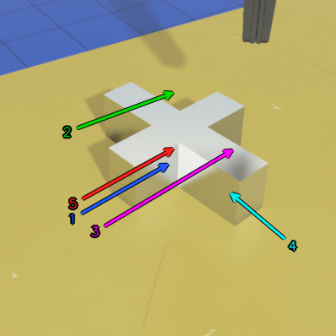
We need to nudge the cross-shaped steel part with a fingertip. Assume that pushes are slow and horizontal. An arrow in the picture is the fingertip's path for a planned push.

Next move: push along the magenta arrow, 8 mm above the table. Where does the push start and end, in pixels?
From [105, 225] to [231, 150]

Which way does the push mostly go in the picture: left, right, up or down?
right

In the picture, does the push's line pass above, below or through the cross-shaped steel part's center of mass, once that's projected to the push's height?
Below it

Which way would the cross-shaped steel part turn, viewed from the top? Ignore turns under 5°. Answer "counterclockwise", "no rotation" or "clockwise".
counterclockwise
